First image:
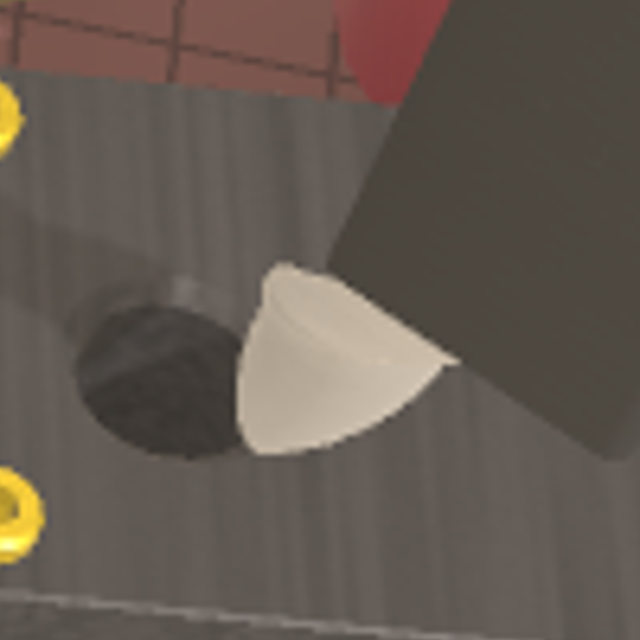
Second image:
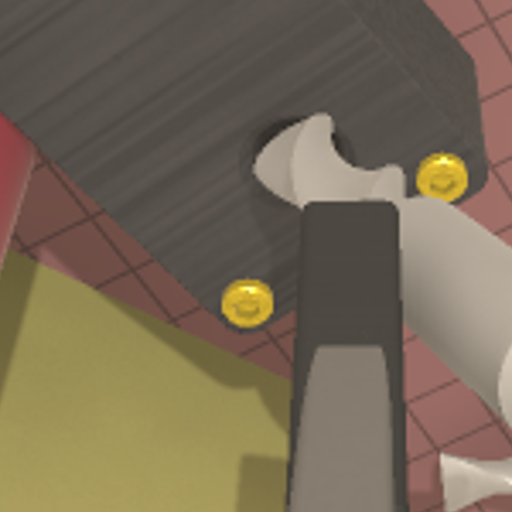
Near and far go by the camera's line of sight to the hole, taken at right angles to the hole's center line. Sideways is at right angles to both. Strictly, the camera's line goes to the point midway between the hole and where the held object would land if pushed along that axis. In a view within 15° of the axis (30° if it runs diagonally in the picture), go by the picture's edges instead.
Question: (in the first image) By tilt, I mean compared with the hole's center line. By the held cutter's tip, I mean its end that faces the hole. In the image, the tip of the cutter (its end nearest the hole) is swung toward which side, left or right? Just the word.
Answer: left

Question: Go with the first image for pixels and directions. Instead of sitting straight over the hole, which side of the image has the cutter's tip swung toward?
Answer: Left

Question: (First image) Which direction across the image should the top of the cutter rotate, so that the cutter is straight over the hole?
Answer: Left

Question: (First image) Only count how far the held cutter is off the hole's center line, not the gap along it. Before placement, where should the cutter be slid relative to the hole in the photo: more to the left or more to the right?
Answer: It should be slid more to the left.

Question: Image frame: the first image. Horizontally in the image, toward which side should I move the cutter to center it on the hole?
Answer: The left.

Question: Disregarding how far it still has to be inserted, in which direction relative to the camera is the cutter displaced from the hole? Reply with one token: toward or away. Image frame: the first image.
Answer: toward

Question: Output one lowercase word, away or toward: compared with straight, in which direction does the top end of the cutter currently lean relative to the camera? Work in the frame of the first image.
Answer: toward
